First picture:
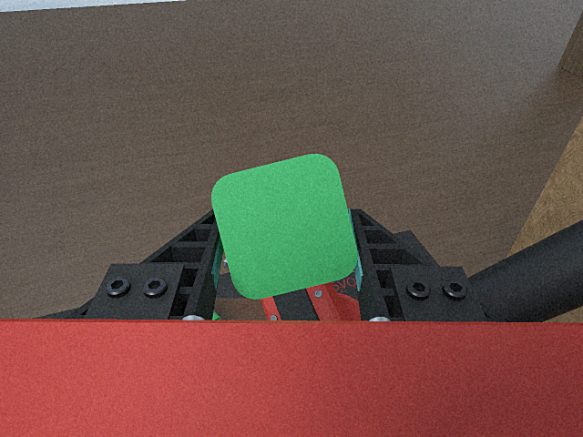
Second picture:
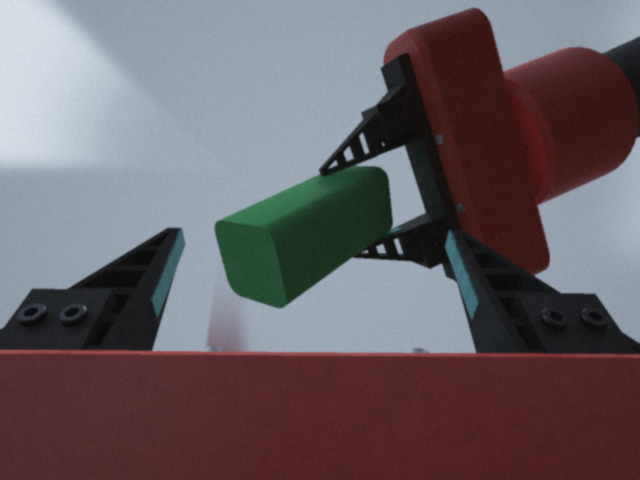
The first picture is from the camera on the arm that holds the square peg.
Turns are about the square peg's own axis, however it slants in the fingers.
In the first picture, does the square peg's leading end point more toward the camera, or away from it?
Away
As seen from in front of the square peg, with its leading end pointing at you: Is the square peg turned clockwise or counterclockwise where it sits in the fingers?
Clockwise
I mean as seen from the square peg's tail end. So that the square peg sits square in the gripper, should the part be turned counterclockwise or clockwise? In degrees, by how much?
Clockwise, 14°
